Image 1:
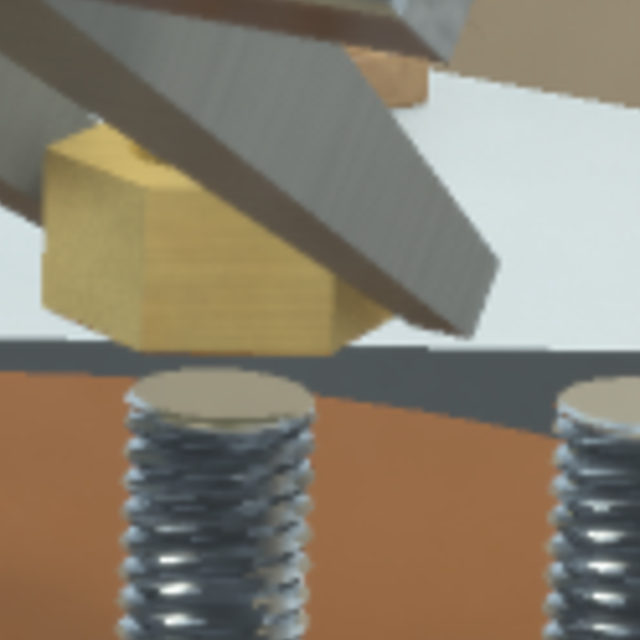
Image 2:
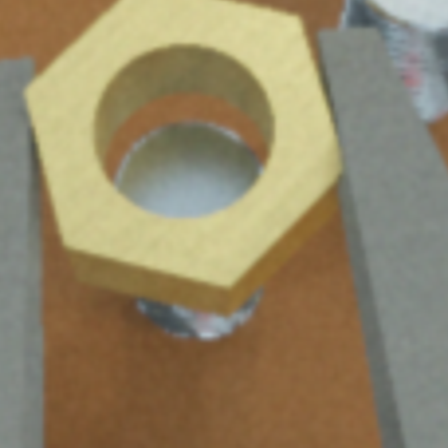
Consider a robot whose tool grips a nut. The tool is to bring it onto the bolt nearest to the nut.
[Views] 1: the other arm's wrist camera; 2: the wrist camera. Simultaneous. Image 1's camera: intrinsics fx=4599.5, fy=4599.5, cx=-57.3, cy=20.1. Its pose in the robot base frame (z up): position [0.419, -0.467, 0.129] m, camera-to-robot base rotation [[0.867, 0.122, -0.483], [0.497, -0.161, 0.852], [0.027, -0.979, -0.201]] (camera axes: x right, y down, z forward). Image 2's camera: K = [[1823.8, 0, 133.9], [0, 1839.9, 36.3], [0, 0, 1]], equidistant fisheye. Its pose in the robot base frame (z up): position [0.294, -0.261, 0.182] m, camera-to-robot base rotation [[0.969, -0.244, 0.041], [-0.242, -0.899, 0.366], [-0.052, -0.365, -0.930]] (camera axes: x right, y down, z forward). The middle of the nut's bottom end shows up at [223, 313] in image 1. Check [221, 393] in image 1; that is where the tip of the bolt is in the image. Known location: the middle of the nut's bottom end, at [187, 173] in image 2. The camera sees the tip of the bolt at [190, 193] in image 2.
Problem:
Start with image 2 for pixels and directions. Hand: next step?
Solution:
It's lined up and straight, so slide it straight on.
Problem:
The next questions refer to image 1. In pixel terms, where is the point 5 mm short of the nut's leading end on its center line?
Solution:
[226, 233]
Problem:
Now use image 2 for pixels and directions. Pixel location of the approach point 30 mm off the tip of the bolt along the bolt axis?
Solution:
[178, 48]
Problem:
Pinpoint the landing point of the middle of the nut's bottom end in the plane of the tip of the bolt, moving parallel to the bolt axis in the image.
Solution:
[189, 193]
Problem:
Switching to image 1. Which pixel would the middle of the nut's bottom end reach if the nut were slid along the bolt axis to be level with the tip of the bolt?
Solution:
[220, 393]
